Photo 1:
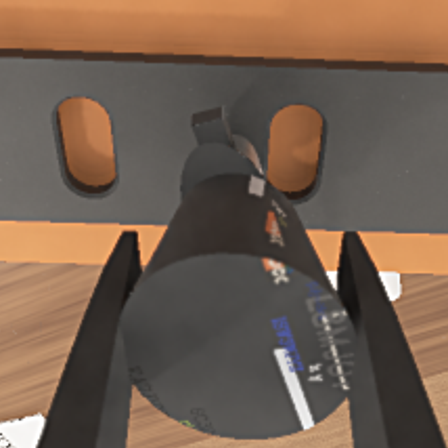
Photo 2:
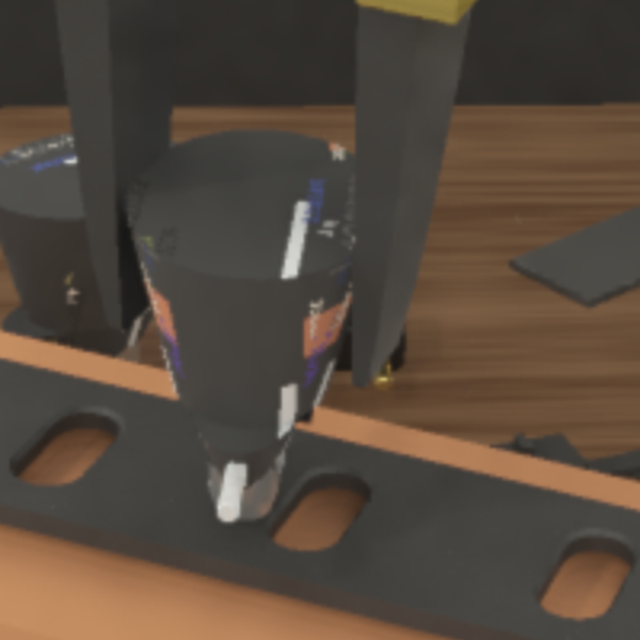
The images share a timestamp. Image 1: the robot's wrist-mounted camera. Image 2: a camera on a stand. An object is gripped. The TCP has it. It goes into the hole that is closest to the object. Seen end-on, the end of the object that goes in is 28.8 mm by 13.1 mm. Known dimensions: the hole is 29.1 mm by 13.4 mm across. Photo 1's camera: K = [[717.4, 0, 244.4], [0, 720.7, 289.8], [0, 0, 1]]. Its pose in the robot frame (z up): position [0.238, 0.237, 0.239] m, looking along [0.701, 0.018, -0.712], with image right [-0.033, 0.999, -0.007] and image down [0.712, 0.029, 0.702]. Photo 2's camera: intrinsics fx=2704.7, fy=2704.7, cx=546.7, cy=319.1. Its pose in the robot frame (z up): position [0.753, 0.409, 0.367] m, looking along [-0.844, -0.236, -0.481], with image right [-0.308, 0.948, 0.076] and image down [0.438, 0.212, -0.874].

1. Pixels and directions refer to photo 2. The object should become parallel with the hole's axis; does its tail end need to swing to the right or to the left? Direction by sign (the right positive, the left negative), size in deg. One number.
-1
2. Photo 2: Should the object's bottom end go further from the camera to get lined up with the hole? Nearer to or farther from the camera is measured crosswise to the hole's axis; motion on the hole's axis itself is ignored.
no
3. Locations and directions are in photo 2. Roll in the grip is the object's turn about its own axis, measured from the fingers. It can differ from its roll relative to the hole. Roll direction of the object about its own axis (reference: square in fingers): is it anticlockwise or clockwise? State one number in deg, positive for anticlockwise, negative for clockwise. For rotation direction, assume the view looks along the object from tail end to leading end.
16
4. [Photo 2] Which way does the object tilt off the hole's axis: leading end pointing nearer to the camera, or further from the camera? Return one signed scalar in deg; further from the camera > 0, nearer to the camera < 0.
1
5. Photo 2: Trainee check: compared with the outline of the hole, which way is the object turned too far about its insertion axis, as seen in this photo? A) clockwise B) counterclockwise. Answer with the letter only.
B
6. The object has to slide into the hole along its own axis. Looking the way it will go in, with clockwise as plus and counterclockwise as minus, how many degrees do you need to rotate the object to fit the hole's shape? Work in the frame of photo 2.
+17°
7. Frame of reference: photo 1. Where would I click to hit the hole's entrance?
(294, 157)
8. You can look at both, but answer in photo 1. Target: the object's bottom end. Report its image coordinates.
(239, 171)
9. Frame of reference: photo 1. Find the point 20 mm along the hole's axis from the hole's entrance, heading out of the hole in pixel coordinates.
(297, 205)
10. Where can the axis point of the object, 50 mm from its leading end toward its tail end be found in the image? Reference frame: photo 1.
(240, 315)
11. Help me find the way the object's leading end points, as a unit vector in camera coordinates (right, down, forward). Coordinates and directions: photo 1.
[-0.01, -0.71, 0.70]
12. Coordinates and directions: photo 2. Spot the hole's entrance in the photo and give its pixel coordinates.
(321, 506)
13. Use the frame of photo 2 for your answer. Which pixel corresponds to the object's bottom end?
(247, 486)
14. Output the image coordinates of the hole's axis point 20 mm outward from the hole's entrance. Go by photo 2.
(325, 417)
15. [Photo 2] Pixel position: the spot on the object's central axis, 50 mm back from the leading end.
(255, 258)
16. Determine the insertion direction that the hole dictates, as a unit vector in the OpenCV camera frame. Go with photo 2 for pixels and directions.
[-0.08, 0.87, 0.48]
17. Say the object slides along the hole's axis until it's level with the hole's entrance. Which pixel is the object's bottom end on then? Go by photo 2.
(246, 498)
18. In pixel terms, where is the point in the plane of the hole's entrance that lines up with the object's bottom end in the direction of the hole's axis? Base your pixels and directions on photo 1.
(239, 165)
